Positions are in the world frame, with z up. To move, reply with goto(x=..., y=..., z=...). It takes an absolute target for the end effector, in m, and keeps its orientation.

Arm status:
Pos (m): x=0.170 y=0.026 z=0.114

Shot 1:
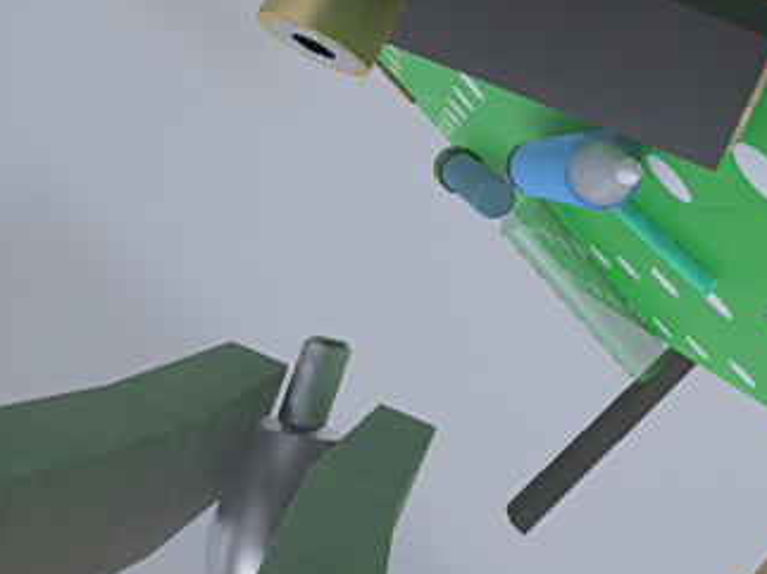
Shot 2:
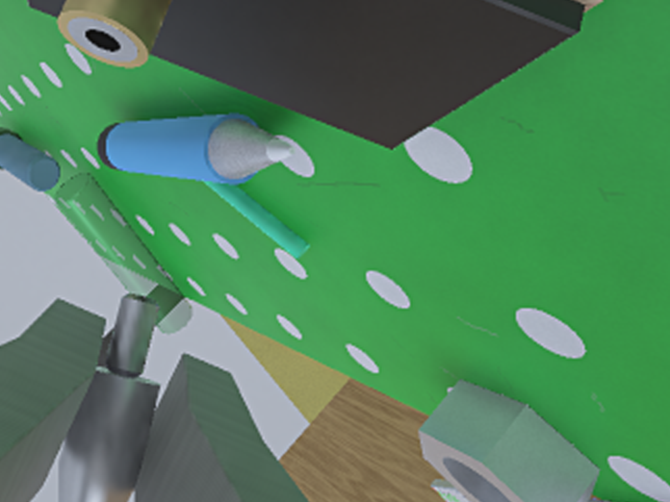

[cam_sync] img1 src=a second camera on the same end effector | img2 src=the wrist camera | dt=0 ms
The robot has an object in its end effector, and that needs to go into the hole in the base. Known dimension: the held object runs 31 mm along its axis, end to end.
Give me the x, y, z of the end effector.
x=0.170 y=0.026 z=0.114
